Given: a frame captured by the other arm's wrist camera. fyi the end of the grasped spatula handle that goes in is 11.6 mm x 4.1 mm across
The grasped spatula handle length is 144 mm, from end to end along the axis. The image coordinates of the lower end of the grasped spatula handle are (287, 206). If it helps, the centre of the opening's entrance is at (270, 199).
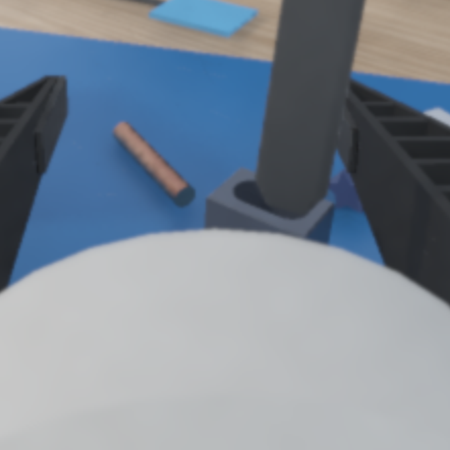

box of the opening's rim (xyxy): [232, 180, 309, 219]
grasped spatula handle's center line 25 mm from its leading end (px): (312, 60)
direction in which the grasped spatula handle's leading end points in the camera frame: [-0.08, 0.91, 0.40]
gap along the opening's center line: 14.4 mm
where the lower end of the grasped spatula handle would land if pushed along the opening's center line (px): (277, 276)
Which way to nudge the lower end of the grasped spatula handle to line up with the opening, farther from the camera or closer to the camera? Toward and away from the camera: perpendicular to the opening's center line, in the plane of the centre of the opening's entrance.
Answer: farther
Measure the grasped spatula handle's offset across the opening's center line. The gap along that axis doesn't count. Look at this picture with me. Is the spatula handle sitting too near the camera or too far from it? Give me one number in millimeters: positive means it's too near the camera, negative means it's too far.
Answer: +21.7 mm
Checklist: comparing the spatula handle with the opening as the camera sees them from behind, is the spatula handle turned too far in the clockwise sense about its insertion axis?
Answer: No
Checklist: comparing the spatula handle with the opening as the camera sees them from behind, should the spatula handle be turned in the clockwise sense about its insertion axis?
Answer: Yes
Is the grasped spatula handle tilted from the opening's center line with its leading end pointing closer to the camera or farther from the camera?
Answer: closer
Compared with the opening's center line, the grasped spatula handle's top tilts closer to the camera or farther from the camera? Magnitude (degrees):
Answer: farther, 5°
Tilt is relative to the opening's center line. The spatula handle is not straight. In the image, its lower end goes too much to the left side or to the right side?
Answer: left
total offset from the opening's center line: 21.8 mm
